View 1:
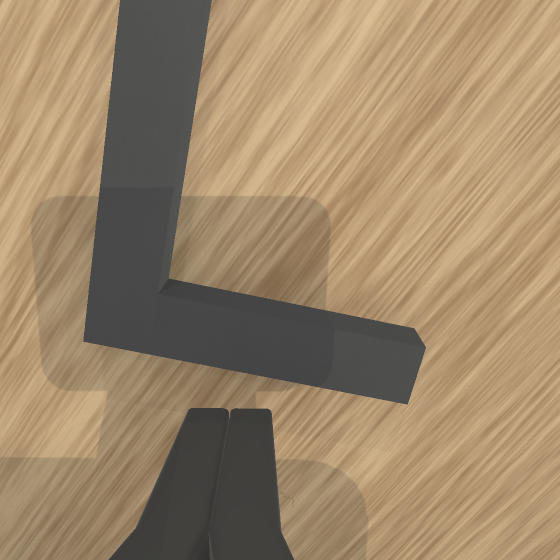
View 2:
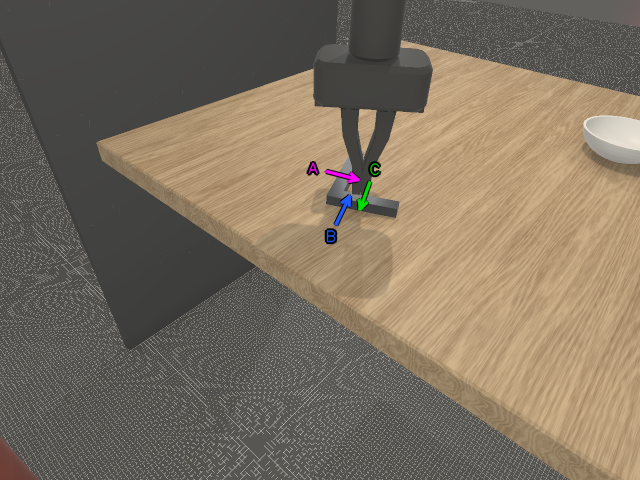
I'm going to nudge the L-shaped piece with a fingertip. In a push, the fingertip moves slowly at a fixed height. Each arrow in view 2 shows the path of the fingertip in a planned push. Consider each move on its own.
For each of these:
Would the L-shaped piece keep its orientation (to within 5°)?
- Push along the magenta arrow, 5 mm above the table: No.
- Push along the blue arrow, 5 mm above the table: Yes.
